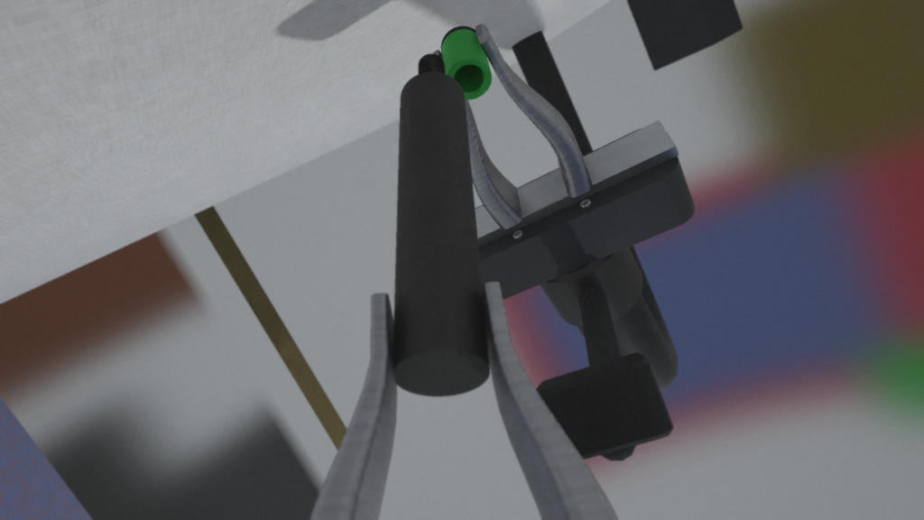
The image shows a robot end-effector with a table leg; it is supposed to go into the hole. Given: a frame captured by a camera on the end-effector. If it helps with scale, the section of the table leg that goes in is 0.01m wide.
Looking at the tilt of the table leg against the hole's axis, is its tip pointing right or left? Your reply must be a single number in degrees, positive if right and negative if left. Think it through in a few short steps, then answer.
Tip at (431,65)
50 mm back along its center line: (434,154)
If it were straight, that would be at (443,148)
The difference has a component of 10.0 px left
At about 3.27 px/mm, that's 10.0 / 3.27 = 3.1 mm
Its tail end leans asin(3.1 / 50) = 4° that way, so its tip points right
Answer: 4
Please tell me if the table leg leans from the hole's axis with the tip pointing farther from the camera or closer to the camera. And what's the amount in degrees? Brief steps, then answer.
If it were straight, the table leg would be seen about 29° from end-on
It's seen about 31° from end-on
Its tail end leans 31 - 29 = 2° farther from the camera, so its tip points closer to the camera
Answer: 2° closer
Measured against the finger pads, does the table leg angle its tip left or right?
right
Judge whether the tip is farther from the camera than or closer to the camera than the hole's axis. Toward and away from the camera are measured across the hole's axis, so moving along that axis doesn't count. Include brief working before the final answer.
Tip at (431,65), hole at (469,80)
Gap along the axis ≈ 0.5 mm
Pushed straight in, it lands at (431,64)
Its miss has a component of 22.4 px closer to the camera
Scale that way ≈ 2.49 px/mm
Offset = 22.4 / 2.49 = 9.0 mm
Answer: closer
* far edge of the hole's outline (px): (471,93)
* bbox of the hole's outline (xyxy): [454, 65, 484, 93]
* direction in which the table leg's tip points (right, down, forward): [-0.05, -0.78, 0.63]
